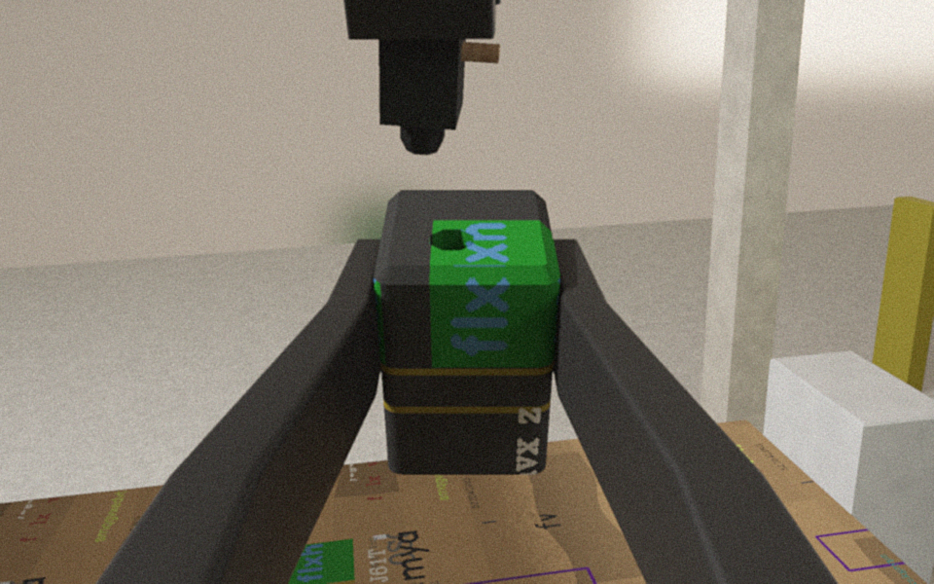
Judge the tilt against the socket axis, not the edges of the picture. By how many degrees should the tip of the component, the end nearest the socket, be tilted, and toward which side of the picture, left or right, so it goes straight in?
2.8° to the right
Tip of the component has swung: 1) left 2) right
1
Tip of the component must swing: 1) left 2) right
2
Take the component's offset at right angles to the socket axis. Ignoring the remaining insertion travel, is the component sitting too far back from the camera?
No.
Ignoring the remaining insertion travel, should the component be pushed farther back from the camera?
Yes.
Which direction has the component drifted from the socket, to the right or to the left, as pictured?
It has drifted to the left.
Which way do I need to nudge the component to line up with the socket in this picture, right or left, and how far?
Right, 4.5 mm
